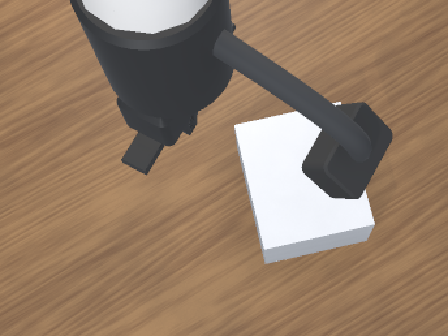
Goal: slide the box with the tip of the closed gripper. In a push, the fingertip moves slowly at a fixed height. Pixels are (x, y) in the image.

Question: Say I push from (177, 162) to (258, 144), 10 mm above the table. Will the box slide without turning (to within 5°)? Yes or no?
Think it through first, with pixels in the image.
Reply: In the image, it goes mostly right.
The center of mass is at (302, 184). Projected to the push's height, it's at (301, 189).
The push's line passes above the center of mass.
Pushing right, above the center of mass, turns it clockwise.
Answer: No
